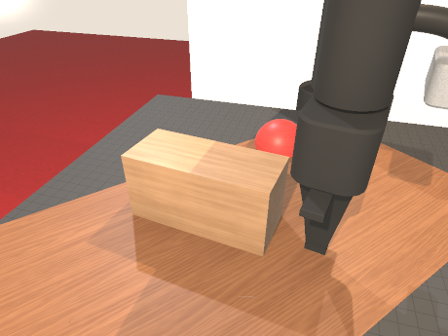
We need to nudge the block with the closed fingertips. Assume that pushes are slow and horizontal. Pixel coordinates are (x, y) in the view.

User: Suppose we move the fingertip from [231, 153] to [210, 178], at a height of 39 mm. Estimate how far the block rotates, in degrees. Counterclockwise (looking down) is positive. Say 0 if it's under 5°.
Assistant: 0
